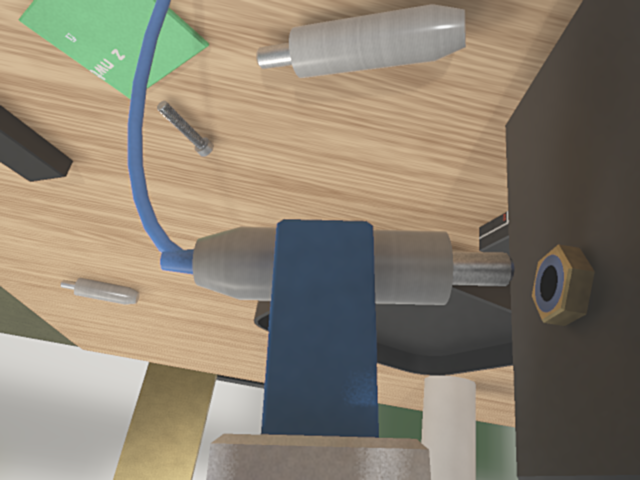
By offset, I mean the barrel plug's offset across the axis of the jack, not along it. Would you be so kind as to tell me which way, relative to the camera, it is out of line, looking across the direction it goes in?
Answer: Toward the camera
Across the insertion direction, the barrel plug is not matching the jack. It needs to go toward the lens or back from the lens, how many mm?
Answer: Back from the lens, 1 mm.
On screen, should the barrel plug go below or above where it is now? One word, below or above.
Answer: below
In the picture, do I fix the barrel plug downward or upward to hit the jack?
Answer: Fix it downward in the picture.
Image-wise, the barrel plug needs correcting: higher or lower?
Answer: Lower
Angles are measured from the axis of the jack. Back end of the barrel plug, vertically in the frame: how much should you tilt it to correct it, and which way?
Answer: 8°, up
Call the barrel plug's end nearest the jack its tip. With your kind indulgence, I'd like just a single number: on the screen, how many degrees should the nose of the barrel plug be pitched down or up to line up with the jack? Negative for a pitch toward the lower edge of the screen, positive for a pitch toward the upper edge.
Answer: -8°
